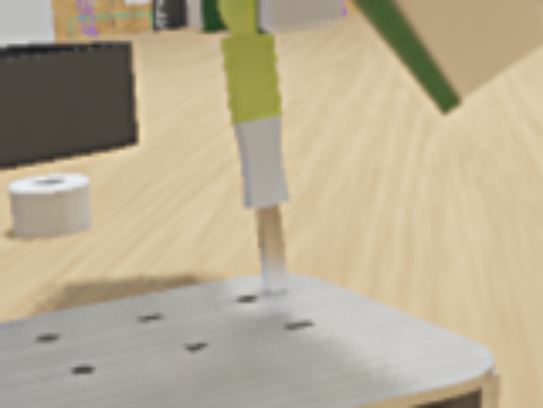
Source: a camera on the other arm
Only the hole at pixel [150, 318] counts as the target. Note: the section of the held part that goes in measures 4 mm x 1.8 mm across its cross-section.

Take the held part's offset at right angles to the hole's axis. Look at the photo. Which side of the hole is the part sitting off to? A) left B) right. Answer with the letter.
B
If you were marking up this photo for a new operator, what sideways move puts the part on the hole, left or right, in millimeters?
Left, 21.6 mm
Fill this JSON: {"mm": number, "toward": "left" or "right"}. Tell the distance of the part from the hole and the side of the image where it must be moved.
{"mm": 21.6, "toward": "left"}
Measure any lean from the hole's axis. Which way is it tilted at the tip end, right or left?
right
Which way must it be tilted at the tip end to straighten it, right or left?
left
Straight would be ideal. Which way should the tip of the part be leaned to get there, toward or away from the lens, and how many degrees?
Away from the lens, 6°
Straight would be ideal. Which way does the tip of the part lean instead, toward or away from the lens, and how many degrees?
Toward the lens, 6°
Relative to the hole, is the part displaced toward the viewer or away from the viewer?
Away from the viewer
